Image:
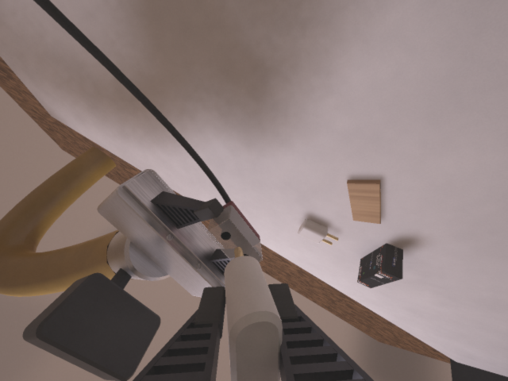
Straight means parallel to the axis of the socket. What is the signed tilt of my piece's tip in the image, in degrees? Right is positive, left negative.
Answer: -8.4°
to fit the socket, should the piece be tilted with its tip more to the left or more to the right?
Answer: right
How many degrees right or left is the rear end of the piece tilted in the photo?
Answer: 8.4° right.
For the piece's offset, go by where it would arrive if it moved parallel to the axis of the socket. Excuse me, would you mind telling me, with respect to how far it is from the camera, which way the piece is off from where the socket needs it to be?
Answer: Too far from the camera
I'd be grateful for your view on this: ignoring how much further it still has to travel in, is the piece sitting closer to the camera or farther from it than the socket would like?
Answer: farther
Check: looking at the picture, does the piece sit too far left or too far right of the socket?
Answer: Too far right
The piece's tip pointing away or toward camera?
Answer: away
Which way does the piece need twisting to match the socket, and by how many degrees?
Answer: Counterclockwise, 33.5°
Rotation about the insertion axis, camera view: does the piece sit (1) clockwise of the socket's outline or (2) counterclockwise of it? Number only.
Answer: 1
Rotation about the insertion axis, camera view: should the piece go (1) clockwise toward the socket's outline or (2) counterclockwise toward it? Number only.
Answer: 2
